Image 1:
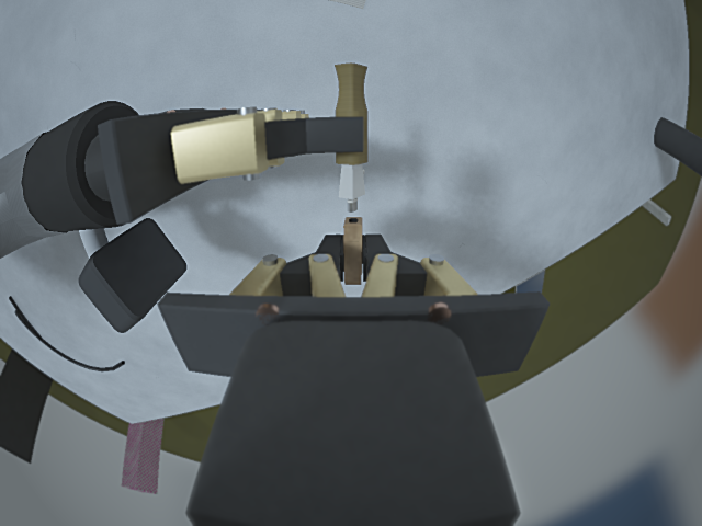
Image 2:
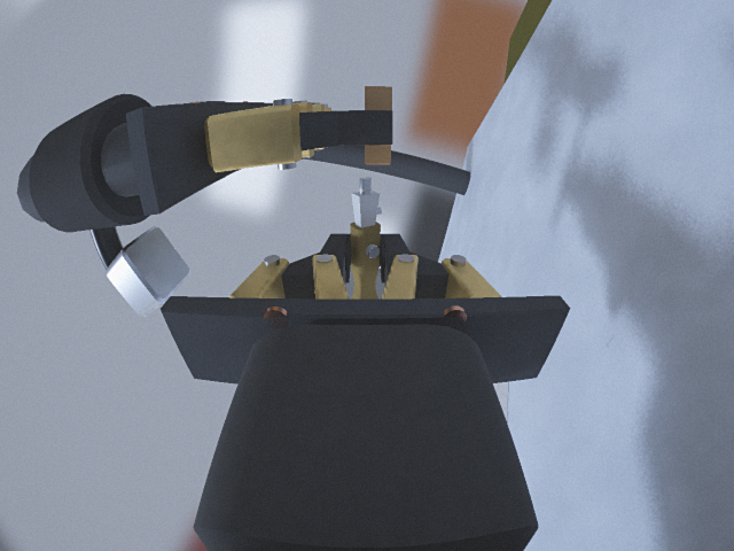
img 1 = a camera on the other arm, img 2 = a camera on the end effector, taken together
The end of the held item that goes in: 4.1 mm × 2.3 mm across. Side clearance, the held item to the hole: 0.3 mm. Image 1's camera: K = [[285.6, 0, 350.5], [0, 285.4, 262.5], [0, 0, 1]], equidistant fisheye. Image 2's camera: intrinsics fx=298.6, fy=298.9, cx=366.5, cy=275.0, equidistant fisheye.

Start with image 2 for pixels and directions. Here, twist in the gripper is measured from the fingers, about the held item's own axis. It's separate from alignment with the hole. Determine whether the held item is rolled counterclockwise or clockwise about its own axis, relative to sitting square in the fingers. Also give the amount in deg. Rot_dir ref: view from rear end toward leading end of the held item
31° clockwise
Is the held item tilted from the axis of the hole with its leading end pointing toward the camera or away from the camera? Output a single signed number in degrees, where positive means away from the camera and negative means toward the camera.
0
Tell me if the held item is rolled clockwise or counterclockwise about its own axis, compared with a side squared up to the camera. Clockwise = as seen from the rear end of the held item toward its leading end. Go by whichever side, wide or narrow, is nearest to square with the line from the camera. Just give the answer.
Clockwise
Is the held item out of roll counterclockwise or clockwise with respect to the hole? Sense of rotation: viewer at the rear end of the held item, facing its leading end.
Clockwise
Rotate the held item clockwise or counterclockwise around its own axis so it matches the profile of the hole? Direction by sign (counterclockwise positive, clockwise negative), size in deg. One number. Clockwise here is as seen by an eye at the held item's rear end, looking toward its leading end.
31
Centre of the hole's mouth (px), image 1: (353, 220)
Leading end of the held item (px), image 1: (352, 210)
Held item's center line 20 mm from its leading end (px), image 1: (351, 149)
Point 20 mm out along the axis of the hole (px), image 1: (353, 163)
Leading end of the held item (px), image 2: (365, 177)
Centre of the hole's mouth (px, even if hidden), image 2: (377, 163)
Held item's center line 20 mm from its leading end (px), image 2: (365, 235)
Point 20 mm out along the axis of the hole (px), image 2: (376, 222)
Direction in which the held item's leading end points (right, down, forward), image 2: [0.01, -0.86, -0.51]
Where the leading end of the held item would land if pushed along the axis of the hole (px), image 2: (365, 163)
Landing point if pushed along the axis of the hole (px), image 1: (352, 224)
